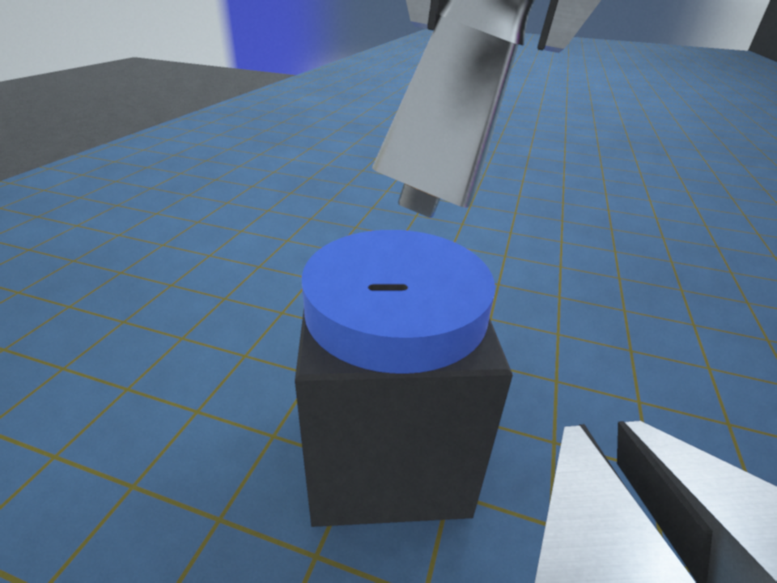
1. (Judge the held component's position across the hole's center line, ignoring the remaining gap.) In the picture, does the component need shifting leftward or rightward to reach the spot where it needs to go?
It needs shifting leftward.
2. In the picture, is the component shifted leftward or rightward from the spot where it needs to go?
It's shifted rightward.
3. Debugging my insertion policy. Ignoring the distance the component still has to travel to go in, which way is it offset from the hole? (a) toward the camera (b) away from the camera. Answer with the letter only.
b
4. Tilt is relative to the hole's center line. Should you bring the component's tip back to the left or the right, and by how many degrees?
The right, 15°
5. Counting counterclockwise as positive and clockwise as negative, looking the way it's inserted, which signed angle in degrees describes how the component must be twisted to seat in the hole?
22°
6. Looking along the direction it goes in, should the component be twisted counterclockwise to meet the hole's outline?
Yes.
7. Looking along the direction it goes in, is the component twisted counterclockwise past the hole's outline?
No.
